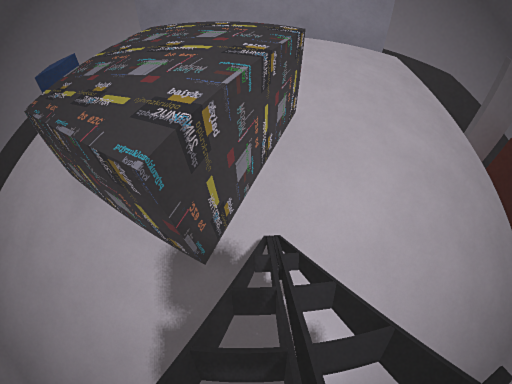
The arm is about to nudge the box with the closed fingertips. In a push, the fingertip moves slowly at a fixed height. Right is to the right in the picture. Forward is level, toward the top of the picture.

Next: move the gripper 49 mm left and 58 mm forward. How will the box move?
It slides along with almost no turn.

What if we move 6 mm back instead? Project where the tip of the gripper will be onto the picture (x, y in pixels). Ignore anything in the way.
(272, 248)

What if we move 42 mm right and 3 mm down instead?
(336, 239)
